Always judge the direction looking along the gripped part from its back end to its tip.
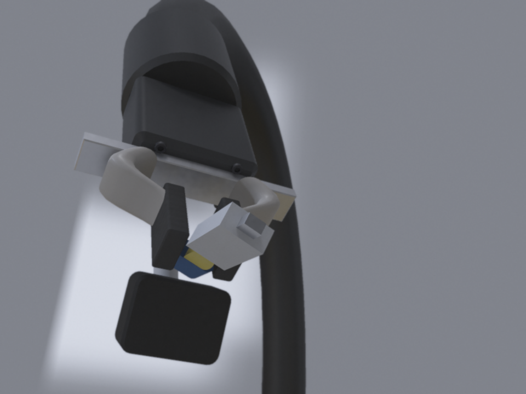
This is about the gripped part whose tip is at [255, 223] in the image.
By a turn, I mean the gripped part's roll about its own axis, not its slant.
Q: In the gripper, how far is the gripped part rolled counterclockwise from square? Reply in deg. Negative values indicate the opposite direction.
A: 21.3
